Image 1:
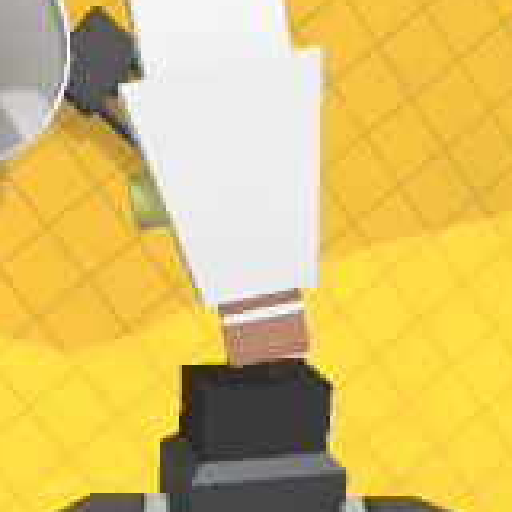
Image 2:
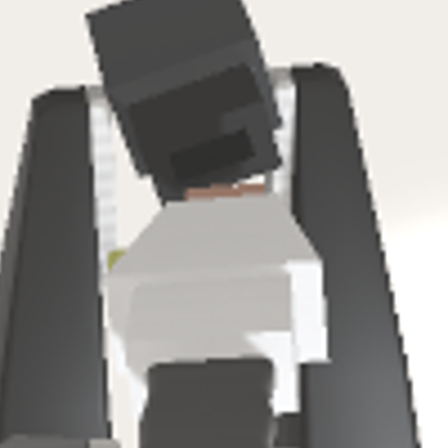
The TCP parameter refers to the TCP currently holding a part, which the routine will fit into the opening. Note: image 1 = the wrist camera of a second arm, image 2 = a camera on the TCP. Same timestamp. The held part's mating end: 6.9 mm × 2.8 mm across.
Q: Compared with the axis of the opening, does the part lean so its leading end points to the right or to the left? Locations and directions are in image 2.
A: Right
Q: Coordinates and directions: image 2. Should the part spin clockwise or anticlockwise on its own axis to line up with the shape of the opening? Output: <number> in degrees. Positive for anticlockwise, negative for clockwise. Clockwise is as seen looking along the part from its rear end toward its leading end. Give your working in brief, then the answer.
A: Across its leading end, its midline runs from (188, 202) to (265, 196)
Matched to the opening, that would run from (190, 209) to (264, 189)
So it's rolled about 11° clockwise
Answer: +11
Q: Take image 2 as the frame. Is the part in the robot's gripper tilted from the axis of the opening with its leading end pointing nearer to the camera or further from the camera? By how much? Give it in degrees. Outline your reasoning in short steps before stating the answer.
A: Leading end at (226, 199)
30 mm back along its center line: (213, 353)
If it were straight, that would be at (302, 422)
The difference has a component of 79.9 px nearer to the camera
At about 9.59 px/mm, that's 79.9 / 9.59 = 8.3 mm
Its rear end leans asin(8.3 / 30) = 16° that way, so its leading end points further from the camera
Answer: Further, 16°
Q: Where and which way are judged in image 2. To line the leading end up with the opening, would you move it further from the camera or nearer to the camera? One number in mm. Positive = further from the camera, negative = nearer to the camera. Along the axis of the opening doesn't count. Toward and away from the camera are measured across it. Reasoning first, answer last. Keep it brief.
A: Image 2: leading end at (226, 199), opening at (211, 155)
Image 1: leading end at (269, 358), opening at (255, 374)
Let g be the gap along the axis, d the offset away from image 2's camera, and s the offset to the right in image 2
s ≈ 0.0 mm
In image 2 it looks 4.2 mm out along the axis: 0.58 g + 0.82 d = 4.2
In image 1 it looks 1.4 mm out along the axis: 0.95 g - 0.3 d + 0.11 s = 1.4
Solving: g = 2.5 mm, d = 3.3 mm
Answer: -3.3
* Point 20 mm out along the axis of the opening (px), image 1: (267, 147)
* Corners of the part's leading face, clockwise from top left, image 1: (228, 365), (305, 349), (311, 351), (232, 367)
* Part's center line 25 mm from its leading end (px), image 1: (213, 64)
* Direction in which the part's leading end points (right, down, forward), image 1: [0.20, 0.97, 0.16]
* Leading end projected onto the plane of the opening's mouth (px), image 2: (221, 183)
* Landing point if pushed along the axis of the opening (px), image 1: (268, 386)
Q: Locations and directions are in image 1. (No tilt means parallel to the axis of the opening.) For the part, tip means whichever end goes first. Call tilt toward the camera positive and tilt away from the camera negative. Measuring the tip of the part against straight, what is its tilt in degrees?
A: +12°
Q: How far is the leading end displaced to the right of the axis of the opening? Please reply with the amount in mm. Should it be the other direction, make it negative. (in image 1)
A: +1.2
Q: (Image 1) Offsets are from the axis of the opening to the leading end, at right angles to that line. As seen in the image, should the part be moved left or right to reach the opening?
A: Left
